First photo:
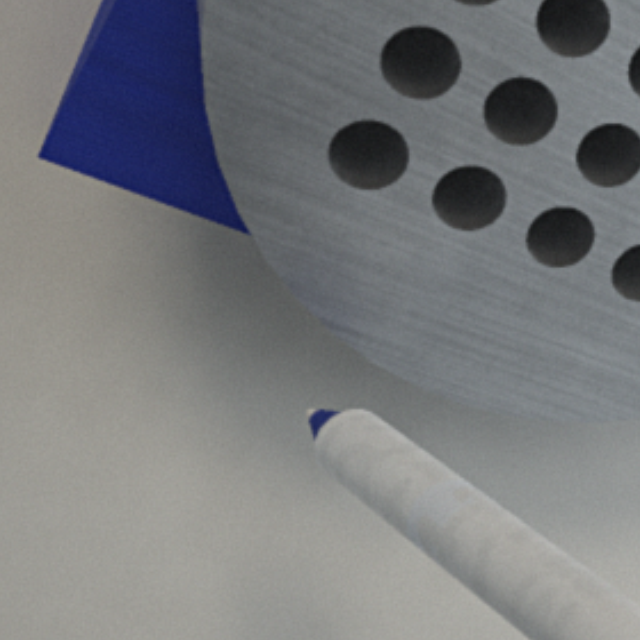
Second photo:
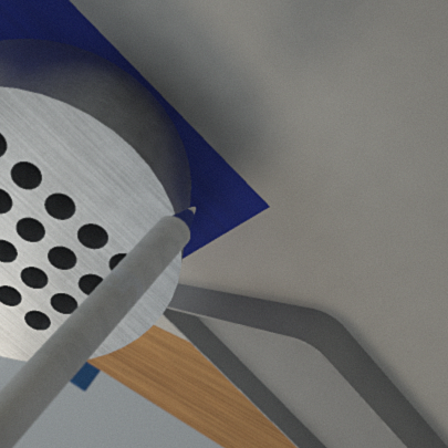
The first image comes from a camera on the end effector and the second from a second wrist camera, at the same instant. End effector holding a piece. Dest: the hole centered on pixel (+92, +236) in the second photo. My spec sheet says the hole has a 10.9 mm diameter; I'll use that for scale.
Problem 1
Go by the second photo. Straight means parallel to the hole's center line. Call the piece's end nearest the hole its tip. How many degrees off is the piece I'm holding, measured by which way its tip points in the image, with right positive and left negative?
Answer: 21°
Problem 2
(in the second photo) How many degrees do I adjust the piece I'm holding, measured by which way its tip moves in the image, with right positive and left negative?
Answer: -21°
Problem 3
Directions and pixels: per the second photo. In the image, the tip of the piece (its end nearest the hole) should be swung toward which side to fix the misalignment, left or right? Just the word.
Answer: left
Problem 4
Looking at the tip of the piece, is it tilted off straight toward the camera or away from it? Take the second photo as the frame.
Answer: Toward
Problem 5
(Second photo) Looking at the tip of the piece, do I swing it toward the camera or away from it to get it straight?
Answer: Away
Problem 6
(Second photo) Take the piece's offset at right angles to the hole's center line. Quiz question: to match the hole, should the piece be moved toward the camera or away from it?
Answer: Away from it
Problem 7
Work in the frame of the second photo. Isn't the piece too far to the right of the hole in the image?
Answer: Yes
